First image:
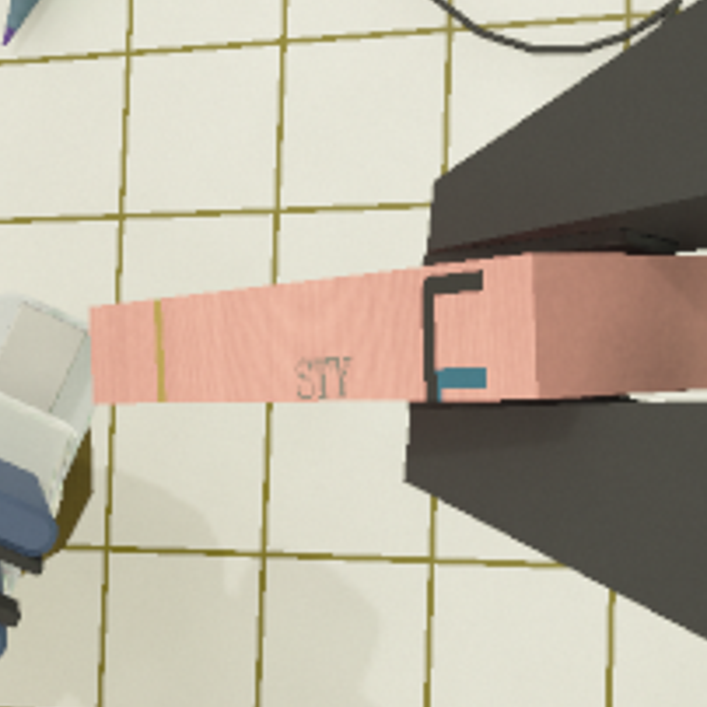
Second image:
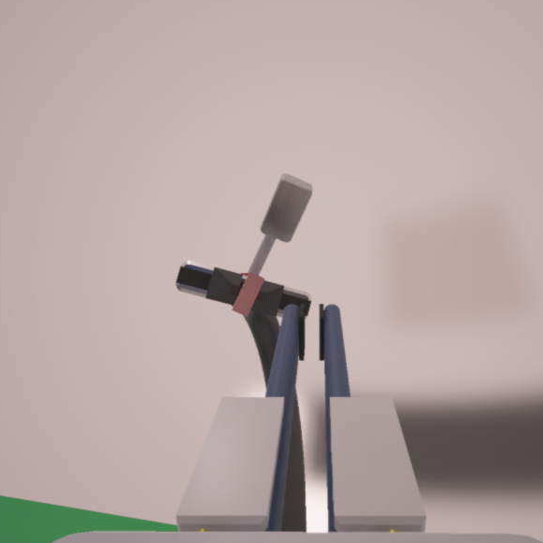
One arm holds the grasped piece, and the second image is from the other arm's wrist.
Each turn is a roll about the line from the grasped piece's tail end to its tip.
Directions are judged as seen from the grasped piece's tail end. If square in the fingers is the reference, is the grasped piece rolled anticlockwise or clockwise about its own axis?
anticlockwise
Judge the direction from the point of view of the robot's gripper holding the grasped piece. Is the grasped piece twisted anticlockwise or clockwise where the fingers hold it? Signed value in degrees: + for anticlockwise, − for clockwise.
10
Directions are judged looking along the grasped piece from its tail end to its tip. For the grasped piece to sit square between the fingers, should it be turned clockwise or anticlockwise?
clockwise
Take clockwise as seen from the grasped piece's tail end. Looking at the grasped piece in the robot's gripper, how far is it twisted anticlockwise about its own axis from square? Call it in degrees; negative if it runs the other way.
10
